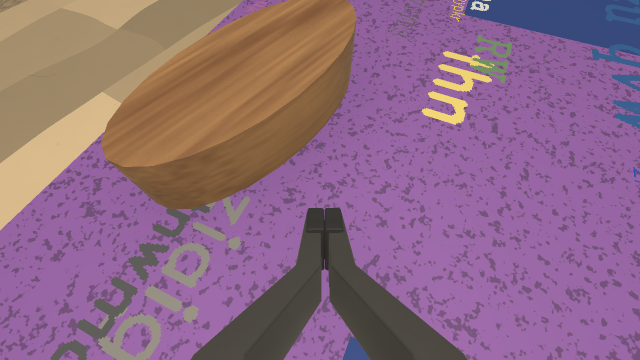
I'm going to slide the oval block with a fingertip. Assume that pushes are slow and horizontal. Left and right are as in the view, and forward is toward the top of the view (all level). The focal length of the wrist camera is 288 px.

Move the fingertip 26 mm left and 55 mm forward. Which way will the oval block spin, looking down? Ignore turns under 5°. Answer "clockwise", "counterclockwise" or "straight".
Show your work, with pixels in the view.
The push goes from (324, 227) to (269, 118).
In the view, it goes mostly up.
The center of mass is at (256, 93). Projected to the push's height, it's at (259, 102).
The push's line passes through the center of mass.
Pushing up, through the center of mass, slides it with almost no turn.
Answer: straight

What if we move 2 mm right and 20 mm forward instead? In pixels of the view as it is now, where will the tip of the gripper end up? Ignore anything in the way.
(329, 181)

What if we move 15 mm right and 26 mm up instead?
(372, 197)

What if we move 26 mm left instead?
(256, 227)
